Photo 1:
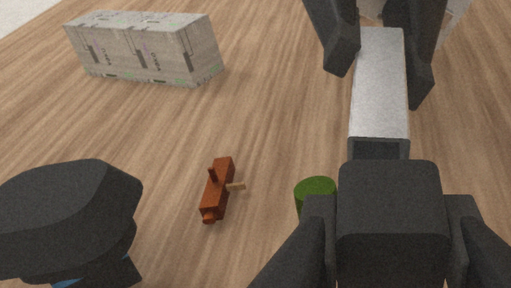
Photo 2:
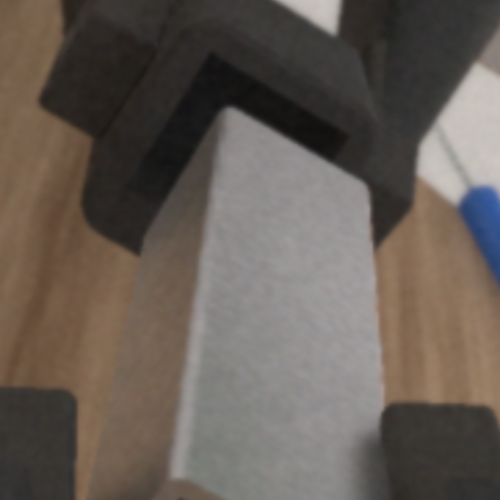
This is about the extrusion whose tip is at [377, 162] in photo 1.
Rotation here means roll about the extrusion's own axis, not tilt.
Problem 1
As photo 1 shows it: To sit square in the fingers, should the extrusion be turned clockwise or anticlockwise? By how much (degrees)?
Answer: 27° clockwise
